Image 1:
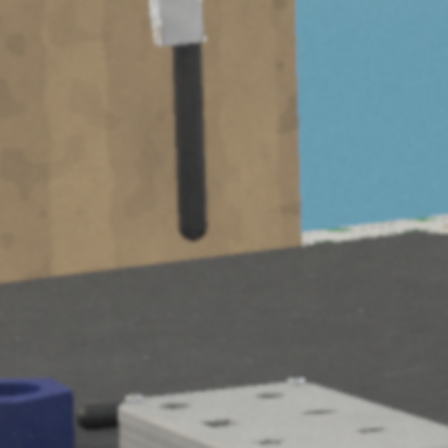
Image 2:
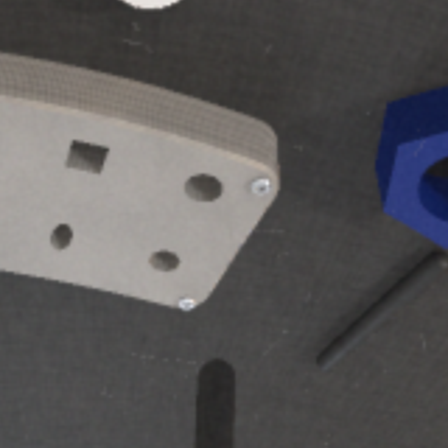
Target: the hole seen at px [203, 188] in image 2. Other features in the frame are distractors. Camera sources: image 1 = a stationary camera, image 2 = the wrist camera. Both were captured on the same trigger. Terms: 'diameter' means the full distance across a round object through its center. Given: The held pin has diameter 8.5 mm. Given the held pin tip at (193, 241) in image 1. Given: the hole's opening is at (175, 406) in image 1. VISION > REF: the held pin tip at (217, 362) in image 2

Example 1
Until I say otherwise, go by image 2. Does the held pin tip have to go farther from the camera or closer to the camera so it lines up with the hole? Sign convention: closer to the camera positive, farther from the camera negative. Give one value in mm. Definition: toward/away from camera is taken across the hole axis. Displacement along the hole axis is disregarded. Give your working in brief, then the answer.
Image 2: tip at (217, 362), hole at (203, 188)
Image 1: tip at (193, 241), hole at (175, 406)
Let g be the gap along the axis, d the offset away from image 2's camera, and s the offset to the right in image 2
s ≈ 5.5 mm
In image 2 it looks 39.5 mm out along the axis: 0.63 g + 0.77 d - 0.02 s = 39.5
In image 1 it looks 46.5 mm out along the axis: 0.98 g + 0.13 d + 0.13 s = 46.5
Solving: g = 44.8 mm, d = 14.8 mm
=> 14.8
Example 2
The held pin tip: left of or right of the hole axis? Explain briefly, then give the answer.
Tip at (217, 362), hole at (203, 188)
Gap along the axis ≈ 44.7 mm
Pushed straight in, it lands at (222, 230)
Its miss has a component of 21.7 px right
Scale that way ≈ 3.97 px/mm
Offset = 21.7 / 3.97 = 5.5 mm
=> Right
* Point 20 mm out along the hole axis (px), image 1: (172, 335)
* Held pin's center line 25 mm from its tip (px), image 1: (190, 153)
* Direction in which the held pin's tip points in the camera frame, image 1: [0.05, 0.99, 0.12]
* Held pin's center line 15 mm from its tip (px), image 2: (215, 418)
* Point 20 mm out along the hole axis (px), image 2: (199, 241)
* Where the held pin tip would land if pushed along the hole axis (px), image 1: (198, 396)
